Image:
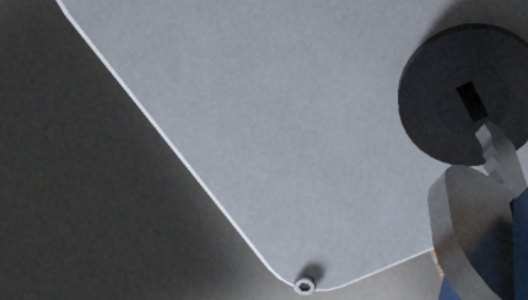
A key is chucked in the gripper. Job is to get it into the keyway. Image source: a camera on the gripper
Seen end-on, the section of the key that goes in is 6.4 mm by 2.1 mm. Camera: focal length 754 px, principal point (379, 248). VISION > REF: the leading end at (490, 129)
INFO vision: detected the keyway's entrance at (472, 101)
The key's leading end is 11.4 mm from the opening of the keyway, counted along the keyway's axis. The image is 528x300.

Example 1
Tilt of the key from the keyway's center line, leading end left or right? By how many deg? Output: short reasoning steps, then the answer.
Leading end at (490, 129)
10 mm back along its center line: (499, 161)
If it were straight, that would be at (497, 162)
The difference has a component of 2.6 px right
At about 7.18 px/mm, that's 2.6 / 7.18 = 0.4 mm
Its back end leans asin(0.4 / 10) = 2° that way, so its leading end points left
Answer: 2° left
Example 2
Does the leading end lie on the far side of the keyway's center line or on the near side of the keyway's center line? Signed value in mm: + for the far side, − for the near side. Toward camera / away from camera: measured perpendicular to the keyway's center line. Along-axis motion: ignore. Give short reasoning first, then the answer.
Leading end at (490, 129), keyway at (472, 101)
Gap along the axis ≈ 11.4 mm
Pushed straight in, it lands at (483, 97)
Its miss has a component of 2.3 px to the near side
Scale that way ≈ 5.53 px/mm
Offset = 2.3 / 5.53 = 0.4 mm
Answer: -0.4
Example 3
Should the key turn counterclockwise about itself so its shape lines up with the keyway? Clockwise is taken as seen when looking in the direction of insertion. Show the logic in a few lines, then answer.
Across its leading end, its midline runs from (485, 134) to (495, 124)
Matched to the keyway, that would run from (484, 132) to (496, 126)
So it's rolled about 25° counterclockwise
Answer: no
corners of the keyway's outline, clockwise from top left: (455, 88), (471, 80), (489, 115), (473, 122)
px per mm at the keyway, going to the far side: 5.5
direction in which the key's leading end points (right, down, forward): [-0.01, -0.58, 0.81]
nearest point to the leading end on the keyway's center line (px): (478, 134)
